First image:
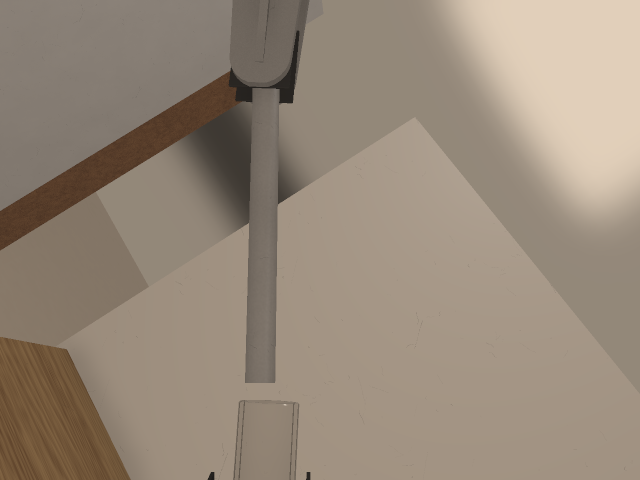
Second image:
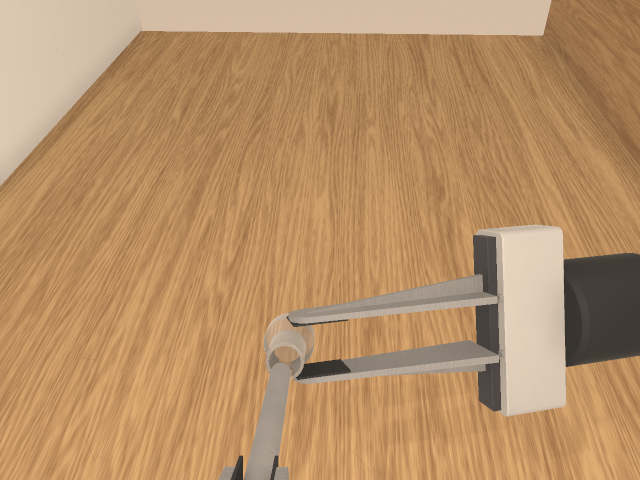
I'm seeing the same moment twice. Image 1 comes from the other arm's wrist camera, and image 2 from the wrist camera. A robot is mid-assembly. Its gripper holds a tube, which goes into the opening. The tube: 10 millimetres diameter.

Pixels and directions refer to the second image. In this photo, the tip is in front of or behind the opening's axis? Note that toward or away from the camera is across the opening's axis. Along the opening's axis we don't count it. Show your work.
The second image: tip at [280, 372], opening at [284, 362]
The first image: tip at [260, 382], opening at [269, 401]
Let g be the gap along the axis, d the offset away from the second image's camera, and s the offset to the right in the second image
s ≈ -0.8 mm
In the second image it looks 5.4 mm out along the axis: 0.27 g + 0.96 d = 5.4
In the first image it looks 5.9 mm out along the axis: 1.0 g + 0.02 d - 0.05 s = 5.9
Solving: g = 5.8 mm, d = 4.0 mm
So: behind
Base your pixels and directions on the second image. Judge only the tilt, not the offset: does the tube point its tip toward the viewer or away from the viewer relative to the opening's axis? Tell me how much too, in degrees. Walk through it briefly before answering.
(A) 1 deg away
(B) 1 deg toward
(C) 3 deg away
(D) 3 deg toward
If it were straight, the tube would be seen about 17° from end-on
It's seen about 20° from end-on
Its tail end leans 20 - 17 = 3° away from the viewer, so its tip points toward the viewer
So: D
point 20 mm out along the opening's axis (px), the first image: [272, 339]
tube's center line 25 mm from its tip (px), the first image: [261, 307]
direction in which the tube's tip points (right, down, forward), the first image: [0.00, 0.97, -0.23]
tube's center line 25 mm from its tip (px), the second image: [277, 391]
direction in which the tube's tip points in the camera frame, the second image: [0.00, -0.10, 0.99]
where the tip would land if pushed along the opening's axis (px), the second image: [281, 369]
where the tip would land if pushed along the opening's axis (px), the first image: [258, 400]
